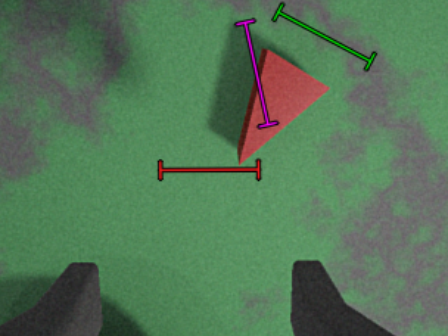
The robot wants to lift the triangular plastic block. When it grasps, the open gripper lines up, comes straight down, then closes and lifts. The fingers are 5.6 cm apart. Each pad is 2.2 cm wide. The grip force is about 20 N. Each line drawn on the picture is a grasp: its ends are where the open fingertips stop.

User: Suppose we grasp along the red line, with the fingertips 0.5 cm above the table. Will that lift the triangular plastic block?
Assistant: No.
